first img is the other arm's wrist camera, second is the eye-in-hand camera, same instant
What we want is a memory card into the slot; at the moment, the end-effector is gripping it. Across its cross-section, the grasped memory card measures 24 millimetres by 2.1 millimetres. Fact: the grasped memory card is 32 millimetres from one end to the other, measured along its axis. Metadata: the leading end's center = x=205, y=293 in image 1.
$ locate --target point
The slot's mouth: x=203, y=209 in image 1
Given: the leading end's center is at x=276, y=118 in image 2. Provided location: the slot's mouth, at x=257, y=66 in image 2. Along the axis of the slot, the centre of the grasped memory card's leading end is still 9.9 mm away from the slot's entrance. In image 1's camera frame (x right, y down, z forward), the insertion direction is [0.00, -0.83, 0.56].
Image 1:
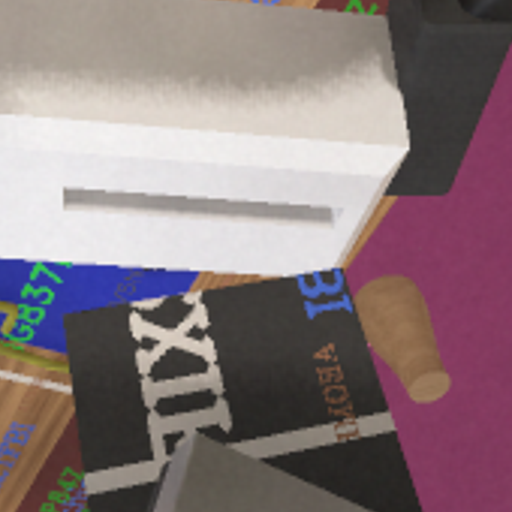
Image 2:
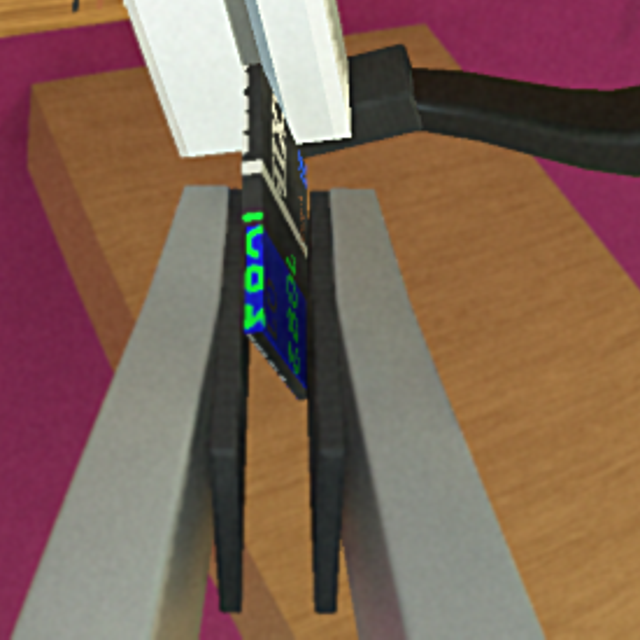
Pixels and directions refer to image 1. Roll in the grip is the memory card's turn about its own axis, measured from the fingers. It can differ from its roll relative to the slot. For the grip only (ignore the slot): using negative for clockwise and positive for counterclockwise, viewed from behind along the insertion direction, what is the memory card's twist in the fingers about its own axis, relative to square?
14°
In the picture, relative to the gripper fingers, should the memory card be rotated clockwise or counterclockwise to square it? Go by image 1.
It should be rotated clockwise.
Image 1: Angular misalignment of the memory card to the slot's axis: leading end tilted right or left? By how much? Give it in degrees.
13° left
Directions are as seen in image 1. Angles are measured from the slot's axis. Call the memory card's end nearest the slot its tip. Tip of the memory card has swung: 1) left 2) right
1
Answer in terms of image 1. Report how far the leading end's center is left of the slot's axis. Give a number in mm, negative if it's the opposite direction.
0
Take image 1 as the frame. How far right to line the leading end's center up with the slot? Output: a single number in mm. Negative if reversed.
0
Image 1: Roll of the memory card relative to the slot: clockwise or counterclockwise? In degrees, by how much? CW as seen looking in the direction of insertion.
3° counterclockwise
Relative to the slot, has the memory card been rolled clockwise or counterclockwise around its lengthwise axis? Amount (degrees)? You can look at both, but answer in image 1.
3° counterclockwise
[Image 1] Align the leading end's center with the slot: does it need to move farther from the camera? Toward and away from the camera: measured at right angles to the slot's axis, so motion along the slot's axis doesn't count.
yes
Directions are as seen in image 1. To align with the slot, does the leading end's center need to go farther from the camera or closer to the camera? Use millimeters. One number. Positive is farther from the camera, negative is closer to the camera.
3
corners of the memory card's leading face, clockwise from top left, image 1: x=61, y=313, x=342, y=266, x=336, y=276, x=63, y=322
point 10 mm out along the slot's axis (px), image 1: x=202, y=308
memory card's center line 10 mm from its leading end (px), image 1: x=232, y=410
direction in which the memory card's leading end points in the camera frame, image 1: [-0.22, -0.83, 0.52]
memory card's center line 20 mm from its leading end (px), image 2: x=279, y=268
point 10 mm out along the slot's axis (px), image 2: x=255, y=122
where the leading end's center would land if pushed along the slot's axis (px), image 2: x=278, y=63
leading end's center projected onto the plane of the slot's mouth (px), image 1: x=206, y=194
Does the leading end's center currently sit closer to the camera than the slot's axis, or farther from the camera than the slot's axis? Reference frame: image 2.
closer
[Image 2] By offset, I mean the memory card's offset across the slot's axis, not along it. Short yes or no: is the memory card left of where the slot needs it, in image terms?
No
